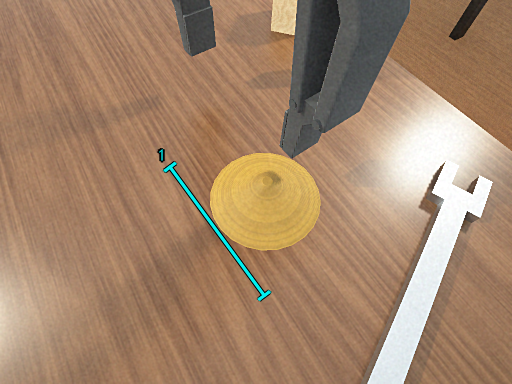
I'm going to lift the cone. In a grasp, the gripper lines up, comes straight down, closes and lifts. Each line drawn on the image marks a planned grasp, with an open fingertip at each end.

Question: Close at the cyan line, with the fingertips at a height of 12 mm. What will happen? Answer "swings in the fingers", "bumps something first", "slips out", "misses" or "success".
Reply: misses
